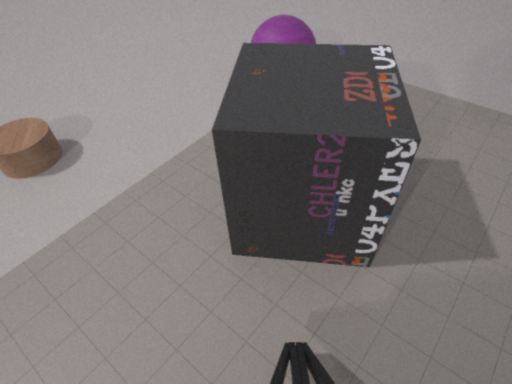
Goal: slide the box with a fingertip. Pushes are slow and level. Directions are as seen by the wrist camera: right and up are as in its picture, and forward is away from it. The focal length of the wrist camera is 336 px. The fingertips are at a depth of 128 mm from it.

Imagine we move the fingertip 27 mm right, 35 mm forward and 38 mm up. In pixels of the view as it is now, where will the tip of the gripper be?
(342, 235)

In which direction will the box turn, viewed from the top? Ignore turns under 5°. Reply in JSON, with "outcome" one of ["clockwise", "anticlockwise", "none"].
{"outcome": "anticlockwise"}

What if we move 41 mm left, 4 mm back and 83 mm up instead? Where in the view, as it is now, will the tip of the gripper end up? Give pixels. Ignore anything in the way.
(185, 127)
